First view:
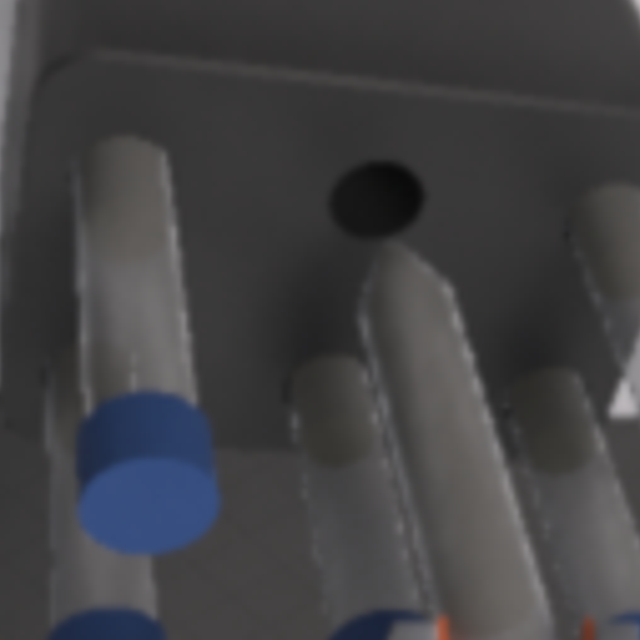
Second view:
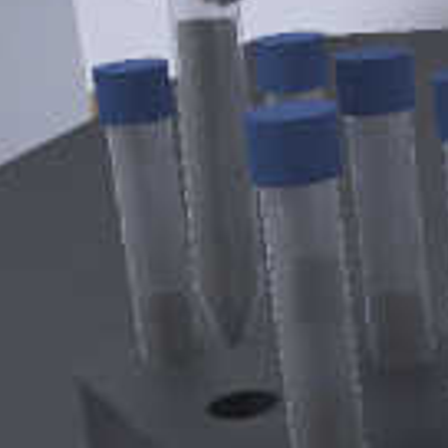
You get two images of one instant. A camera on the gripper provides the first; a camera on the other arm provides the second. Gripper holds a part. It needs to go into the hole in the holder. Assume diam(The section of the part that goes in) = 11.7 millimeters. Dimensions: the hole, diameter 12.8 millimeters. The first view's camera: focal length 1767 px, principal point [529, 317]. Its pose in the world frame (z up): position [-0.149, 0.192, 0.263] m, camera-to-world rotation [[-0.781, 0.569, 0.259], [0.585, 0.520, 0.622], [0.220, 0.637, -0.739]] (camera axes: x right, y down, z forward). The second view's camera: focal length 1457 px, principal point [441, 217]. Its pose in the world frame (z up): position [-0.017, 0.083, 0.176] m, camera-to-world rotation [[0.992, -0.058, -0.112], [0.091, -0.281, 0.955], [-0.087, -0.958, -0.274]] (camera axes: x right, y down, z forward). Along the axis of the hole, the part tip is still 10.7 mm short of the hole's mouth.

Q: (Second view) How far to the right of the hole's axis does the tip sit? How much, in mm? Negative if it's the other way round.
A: -0.2
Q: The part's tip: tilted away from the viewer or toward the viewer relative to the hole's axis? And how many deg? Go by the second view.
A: toward, 3 degrees
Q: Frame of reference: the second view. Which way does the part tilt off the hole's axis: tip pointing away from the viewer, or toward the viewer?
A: toward
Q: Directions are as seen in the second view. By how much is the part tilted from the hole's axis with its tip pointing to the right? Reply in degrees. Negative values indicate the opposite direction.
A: -3
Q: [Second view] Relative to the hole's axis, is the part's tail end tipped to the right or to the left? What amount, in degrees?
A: right, 3 degrees
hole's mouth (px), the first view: [377, 201]
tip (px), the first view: [390, 248]
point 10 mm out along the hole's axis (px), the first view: [389, 247]
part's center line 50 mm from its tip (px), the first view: [474, 553]
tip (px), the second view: [234, 349]
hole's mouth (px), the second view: [243, 404]
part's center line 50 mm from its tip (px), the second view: [209, 64]
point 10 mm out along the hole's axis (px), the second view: [236, 351]
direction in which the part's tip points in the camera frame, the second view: [0.05, 0.98, 0.21]
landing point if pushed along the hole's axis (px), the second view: [242, 405]
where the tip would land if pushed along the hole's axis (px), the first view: [376, 199]
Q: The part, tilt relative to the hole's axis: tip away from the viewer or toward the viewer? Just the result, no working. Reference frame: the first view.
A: toward
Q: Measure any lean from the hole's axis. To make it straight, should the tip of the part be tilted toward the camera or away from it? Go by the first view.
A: The tip should be tilted 4° away from the camera.
